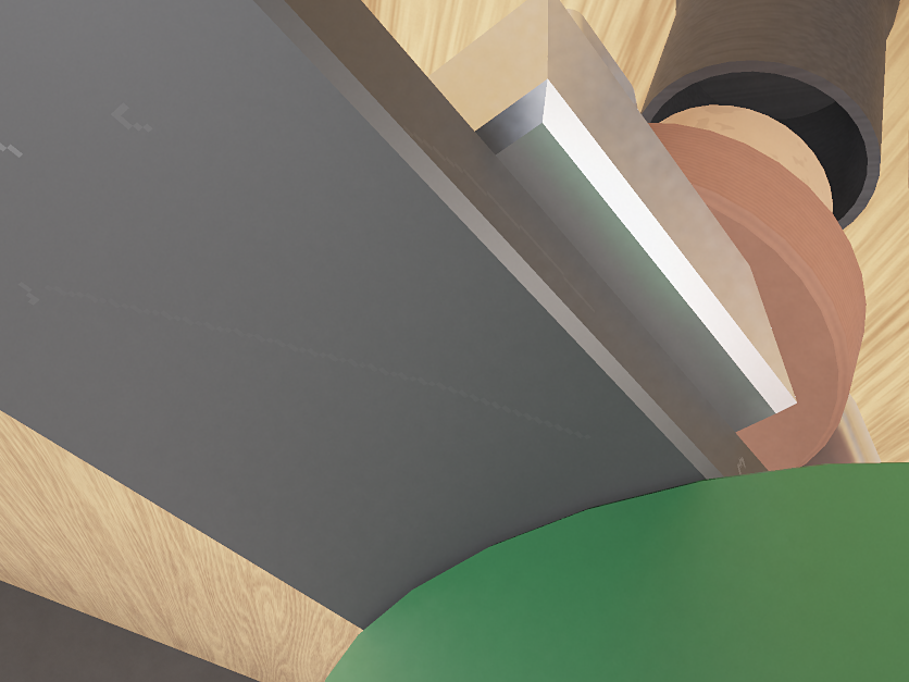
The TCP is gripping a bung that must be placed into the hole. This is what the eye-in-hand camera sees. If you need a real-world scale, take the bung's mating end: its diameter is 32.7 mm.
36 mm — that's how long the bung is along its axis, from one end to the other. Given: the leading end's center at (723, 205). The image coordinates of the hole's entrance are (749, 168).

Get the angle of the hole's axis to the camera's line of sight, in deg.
39

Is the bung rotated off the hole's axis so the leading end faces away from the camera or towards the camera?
Away

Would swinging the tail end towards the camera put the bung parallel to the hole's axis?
No

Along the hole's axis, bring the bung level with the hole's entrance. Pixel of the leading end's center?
(730, 174)

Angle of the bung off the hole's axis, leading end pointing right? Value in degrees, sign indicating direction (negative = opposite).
+9

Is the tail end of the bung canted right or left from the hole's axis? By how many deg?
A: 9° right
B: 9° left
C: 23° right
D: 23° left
B

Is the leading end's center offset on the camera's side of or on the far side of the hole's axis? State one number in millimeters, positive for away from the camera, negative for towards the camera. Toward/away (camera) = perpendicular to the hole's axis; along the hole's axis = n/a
+1.8

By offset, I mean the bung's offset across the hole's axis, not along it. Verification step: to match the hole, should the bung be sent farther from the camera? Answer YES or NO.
NO

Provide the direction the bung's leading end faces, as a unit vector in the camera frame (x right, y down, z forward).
[0.43, -0.56, 0.71]

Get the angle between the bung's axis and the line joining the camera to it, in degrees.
32

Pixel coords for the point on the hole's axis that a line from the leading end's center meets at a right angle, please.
(743, 199)

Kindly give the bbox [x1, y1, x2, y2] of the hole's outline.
[642, 71, 867, 247]

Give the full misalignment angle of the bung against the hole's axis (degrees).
14
